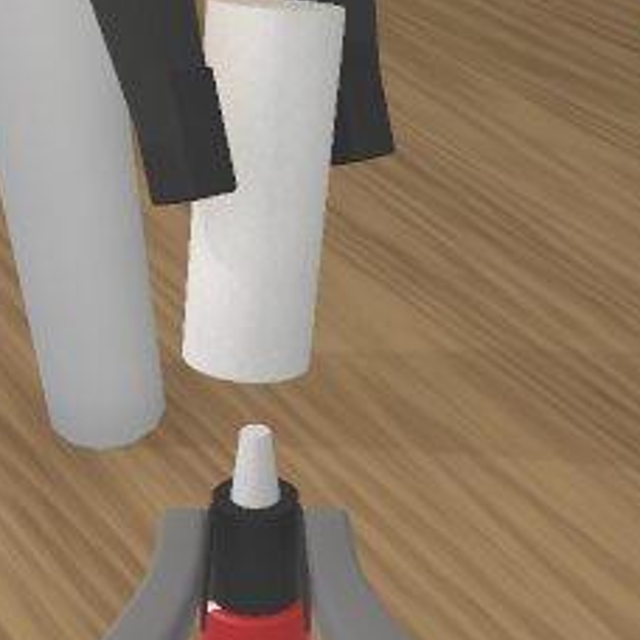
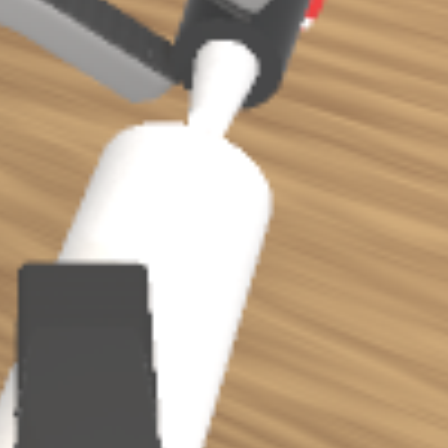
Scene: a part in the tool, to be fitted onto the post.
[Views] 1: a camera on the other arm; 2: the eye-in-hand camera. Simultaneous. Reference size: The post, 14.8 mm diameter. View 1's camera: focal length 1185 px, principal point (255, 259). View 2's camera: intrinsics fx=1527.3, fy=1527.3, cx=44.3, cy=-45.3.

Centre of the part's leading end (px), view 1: (245, 358)
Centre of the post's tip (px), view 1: (255, 430)
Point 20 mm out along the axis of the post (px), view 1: (255, 306)
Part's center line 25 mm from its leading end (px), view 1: (260, 193)
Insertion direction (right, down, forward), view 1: [0.00, 0.95, 0.32]
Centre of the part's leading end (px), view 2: (185, 185)
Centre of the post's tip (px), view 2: (206, 124)
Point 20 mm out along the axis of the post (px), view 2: (165, 249)
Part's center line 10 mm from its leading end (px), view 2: (159, 257)
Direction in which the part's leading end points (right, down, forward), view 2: [0.32, -0.60, 0.73]
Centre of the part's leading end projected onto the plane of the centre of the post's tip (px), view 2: (209, 113)
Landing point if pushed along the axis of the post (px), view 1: (246, 433)
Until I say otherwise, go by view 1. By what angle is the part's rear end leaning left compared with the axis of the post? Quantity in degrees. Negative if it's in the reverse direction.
-5
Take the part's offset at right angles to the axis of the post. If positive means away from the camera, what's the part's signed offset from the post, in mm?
-0.8 mm
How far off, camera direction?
0.8 mm too close to the camera.
